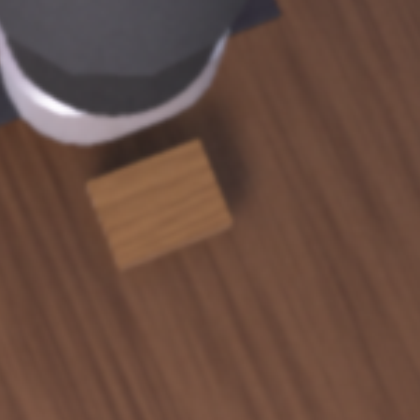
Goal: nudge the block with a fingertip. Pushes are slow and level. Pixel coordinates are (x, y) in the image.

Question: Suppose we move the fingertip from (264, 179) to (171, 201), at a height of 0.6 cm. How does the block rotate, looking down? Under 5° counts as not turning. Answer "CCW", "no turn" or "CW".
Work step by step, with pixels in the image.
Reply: In the image, it goes mostly left.
The center of mass is at (158, 205).
The push's line passes through the center of mass.
Pushing left, through the center of mass, slides it with almost no turn.
Answer: no turn
